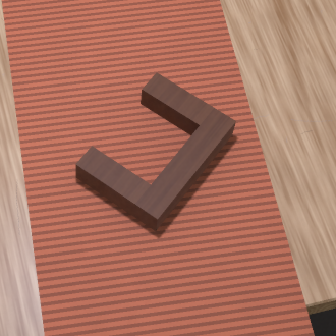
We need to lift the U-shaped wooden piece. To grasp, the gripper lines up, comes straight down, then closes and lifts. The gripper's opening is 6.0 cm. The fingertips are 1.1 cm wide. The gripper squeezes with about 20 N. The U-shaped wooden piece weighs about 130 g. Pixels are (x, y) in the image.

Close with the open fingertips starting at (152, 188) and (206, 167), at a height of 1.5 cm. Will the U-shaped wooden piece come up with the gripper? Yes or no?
No
